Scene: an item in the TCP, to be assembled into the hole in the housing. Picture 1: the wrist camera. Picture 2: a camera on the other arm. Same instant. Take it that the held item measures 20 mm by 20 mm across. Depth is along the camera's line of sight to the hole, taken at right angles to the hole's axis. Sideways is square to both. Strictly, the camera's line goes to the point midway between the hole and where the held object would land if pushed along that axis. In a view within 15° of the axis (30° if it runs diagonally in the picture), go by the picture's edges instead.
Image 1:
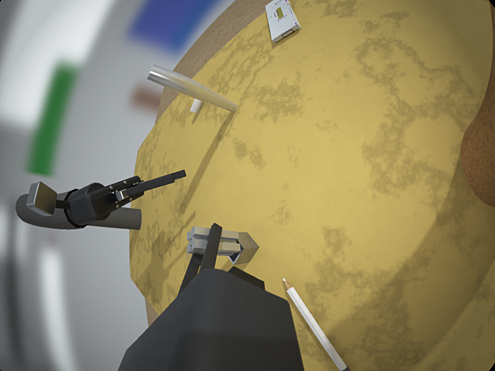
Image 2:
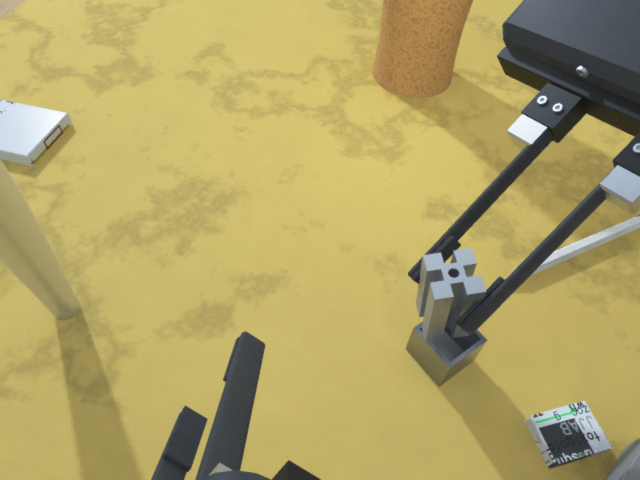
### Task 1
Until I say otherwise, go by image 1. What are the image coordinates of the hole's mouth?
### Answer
[232, 248]
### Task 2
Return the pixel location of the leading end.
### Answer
[234, 244]
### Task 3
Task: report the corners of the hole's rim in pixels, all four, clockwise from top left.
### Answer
[231, 235], [242, 248], [233, 262], [224, 248]
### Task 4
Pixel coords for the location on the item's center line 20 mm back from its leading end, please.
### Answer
[216, 242]
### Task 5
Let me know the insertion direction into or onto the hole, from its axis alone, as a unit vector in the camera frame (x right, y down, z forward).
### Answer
[0.73, 0.15, 0.67]
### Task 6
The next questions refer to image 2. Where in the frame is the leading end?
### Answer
[441, 319]
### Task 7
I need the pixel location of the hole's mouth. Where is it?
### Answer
[450, 333]
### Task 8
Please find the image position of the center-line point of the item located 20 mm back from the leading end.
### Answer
[446, 301]
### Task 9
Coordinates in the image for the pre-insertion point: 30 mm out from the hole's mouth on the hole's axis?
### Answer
[467, 300]
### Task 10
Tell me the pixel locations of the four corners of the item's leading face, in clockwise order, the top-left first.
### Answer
[415, 303], [456, 297], [468, 335], [425, 342]
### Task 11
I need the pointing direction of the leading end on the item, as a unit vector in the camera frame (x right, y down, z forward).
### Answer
[0.10, 0.53, 0.84]
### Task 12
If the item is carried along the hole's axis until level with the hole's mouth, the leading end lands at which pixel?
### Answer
[440, 321]
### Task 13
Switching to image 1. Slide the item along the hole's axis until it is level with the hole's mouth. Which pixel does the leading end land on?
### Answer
[235, 244]
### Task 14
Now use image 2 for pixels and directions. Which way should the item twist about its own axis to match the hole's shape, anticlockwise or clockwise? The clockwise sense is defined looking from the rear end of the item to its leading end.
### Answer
anticlockwise
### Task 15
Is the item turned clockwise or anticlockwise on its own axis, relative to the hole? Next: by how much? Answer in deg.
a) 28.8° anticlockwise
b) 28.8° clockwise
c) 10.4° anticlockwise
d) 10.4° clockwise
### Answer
b
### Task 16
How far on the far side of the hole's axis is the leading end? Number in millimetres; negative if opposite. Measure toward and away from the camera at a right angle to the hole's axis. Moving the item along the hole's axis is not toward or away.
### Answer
3.4
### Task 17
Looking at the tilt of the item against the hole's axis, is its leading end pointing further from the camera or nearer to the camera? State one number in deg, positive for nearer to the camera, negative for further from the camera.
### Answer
-9.2
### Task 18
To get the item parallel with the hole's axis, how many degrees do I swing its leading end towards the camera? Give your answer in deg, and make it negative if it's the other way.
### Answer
9.2
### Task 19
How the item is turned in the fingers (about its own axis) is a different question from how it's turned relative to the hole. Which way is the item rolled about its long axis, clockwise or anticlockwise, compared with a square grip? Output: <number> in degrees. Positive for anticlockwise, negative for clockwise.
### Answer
-25.6
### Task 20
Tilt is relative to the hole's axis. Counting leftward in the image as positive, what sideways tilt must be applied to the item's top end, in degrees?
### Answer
-3.6°
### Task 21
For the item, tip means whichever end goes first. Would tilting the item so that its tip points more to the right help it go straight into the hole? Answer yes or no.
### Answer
no
